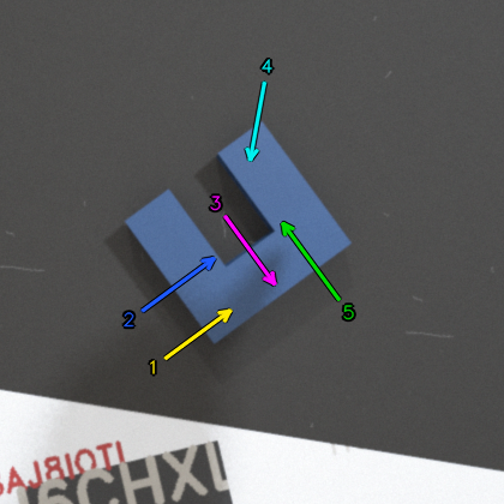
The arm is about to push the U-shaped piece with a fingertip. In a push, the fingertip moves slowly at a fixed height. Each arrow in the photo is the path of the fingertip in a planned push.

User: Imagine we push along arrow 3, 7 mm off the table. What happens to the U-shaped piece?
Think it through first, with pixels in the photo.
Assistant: The push goes from [225, 216] to [274, 283].
In the photo, it goes mostly down.
The center of mass is at [241, 238].
The push's line passes through the center of mass.
Pushing down, through the center of mass, slides it with almost no turn.
Answer: It slides along with almost no turn.
